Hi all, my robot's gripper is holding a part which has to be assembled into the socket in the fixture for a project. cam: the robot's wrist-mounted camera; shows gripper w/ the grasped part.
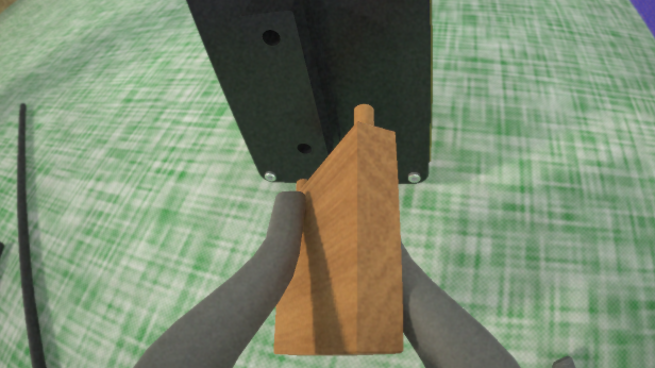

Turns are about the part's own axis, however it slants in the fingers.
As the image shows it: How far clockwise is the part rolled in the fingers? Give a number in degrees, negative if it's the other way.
22.3

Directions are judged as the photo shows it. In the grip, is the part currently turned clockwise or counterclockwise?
Clockwise

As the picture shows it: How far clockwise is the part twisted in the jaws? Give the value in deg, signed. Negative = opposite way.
22.3

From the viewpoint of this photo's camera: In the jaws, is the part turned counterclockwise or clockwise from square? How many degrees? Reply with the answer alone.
Clockwise, 22.3°
